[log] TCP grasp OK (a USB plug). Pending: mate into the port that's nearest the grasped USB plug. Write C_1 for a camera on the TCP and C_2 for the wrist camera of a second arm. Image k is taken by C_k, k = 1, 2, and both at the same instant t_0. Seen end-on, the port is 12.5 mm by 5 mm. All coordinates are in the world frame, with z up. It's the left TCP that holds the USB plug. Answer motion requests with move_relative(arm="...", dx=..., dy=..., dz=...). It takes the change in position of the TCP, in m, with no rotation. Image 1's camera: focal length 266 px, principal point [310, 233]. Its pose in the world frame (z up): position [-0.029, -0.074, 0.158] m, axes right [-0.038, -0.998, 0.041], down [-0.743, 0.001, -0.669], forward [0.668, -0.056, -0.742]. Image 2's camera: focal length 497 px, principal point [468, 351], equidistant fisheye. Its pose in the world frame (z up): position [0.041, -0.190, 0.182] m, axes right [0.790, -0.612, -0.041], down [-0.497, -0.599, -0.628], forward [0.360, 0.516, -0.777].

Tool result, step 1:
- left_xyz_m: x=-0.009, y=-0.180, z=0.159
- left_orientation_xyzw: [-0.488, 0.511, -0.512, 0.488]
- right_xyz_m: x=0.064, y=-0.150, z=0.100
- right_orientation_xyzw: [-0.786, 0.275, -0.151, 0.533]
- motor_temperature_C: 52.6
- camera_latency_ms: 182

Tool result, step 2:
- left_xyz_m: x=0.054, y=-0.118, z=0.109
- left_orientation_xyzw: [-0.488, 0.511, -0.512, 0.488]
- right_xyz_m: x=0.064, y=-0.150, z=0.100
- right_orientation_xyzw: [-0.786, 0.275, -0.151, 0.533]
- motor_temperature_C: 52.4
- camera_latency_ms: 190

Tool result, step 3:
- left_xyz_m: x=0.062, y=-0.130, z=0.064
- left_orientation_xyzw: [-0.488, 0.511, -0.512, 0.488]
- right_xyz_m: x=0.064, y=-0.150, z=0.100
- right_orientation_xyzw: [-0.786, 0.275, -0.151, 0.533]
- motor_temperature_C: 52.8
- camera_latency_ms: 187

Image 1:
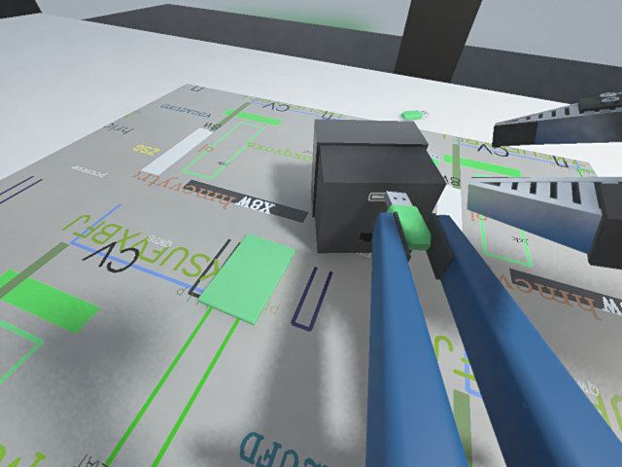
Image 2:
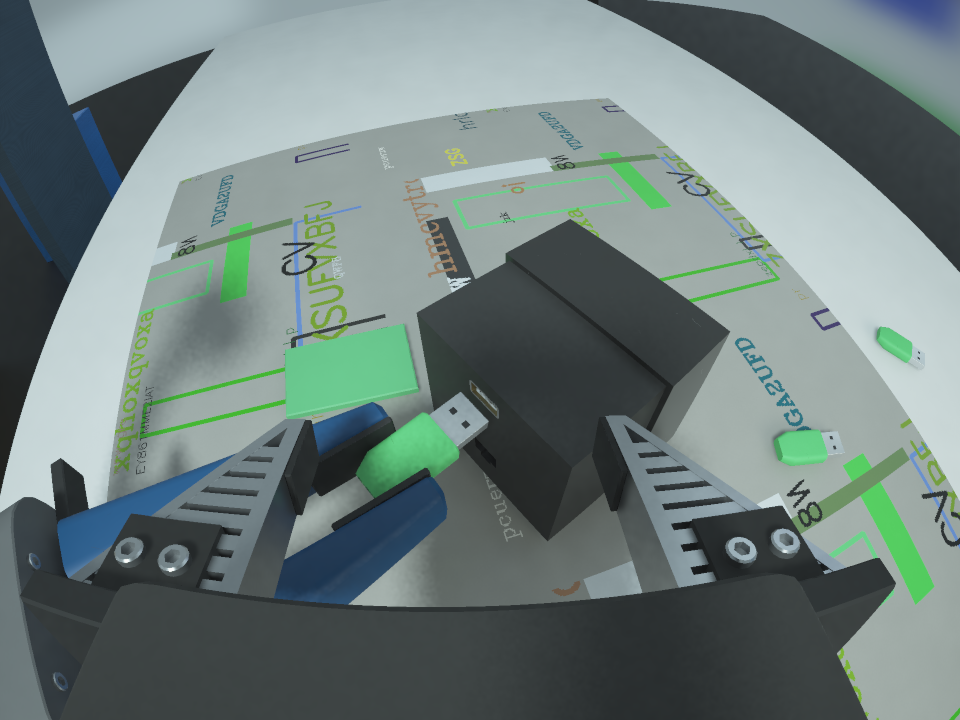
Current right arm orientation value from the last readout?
[-0.786, 0.275, -0.151, 0.533]
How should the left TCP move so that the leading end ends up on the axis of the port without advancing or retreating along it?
move_relative(arm="left", dx=0.000, dy=0.005, dz=-0.007)
